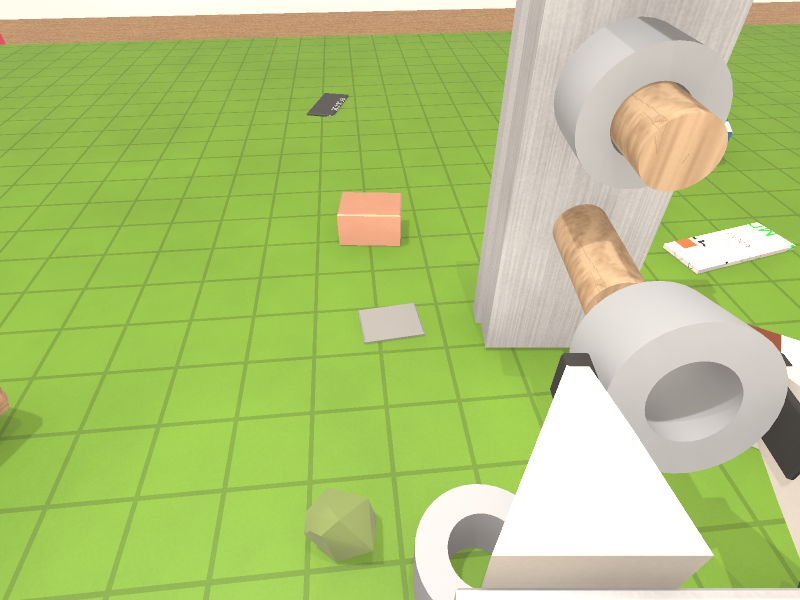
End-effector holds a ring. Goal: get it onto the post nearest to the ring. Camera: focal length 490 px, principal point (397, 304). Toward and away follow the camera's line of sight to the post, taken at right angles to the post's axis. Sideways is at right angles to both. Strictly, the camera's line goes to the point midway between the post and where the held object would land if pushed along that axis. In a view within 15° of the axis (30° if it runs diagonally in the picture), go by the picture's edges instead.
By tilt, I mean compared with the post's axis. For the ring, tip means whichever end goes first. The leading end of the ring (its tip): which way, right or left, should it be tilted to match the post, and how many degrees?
Right, 10°
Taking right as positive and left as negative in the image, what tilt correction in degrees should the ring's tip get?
10°
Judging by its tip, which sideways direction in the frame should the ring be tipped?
Right
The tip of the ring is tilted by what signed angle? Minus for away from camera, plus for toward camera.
-16°
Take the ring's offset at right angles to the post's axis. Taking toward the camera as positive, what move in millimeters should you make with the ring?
-3.6 mm
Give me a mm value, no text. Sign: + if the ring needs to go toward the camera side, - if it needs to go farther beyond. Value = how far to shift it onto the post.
-3.6
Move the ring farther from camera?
Yes
